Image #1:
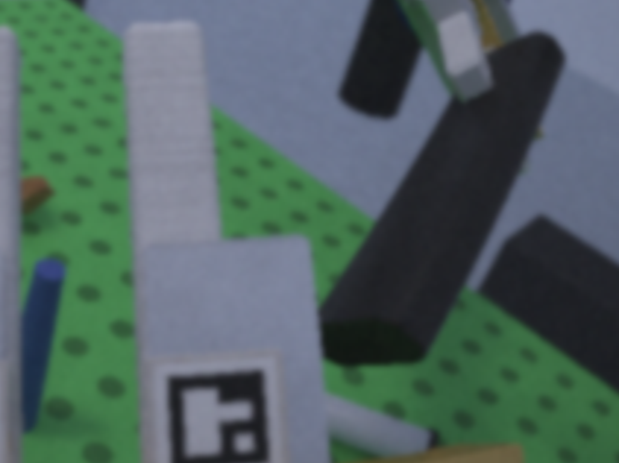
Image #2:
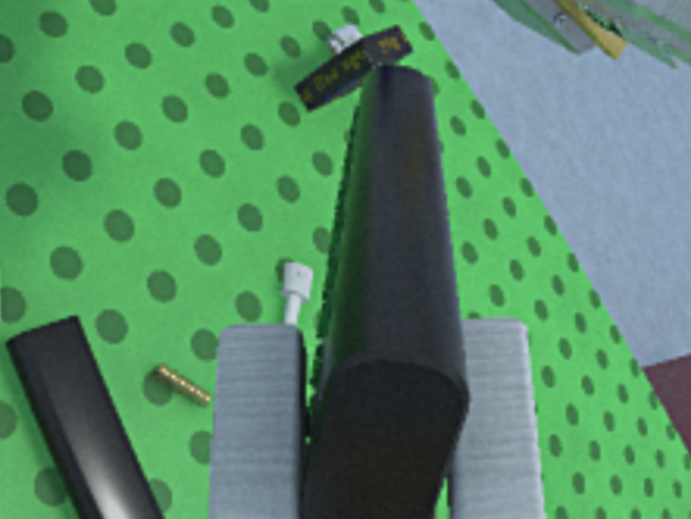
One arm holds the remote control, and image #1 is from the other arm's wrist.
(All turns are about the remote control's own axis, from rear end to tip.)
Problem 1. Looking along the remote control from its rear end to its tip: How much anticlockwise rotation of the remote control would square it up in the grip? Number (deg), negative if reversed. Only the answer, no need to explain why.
13

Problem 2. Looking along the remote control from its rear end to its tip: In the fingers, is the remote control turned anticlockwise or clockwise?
Clockwise

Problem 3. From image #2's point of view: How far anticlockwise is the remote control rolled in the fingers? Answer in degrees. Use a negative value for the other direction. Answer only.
-13

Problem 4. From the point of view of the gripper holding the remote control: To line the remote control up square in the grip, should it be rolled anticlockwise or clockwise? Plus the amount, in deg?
Anticlockwise, 13°
